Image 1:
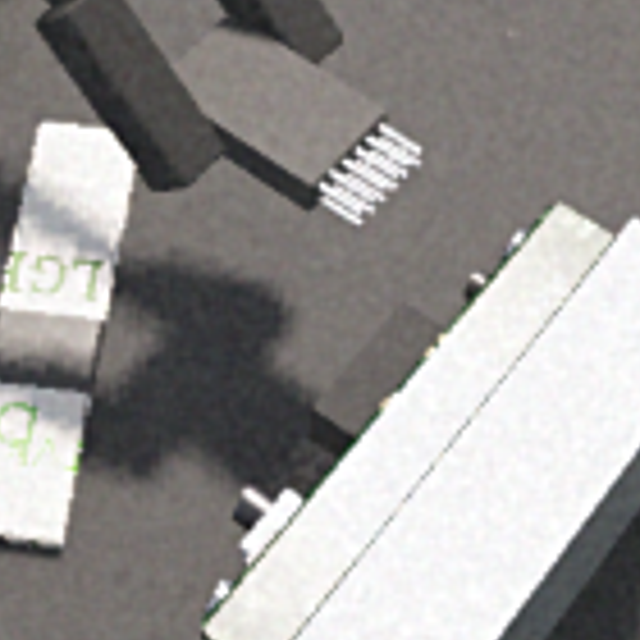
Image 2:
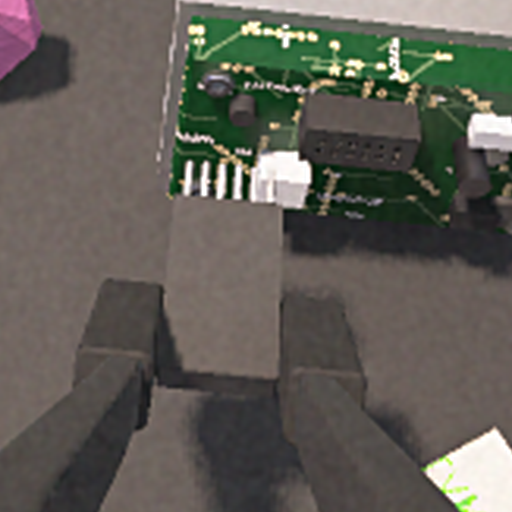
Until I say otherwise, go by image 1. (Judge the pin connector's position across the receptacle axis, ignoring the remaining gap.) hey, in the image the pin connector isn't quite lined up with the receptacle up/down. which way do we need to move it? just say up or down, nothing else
down

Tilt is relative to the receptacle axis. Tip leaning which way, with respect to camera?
Toward the camera.

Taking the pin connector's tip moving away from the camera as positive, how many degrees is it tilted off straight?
-1.7°

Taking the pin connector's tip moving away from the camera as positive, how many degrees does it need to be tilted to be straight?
1.7°

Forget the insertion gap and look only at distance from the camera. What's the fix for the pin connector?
Move it toward the camera.
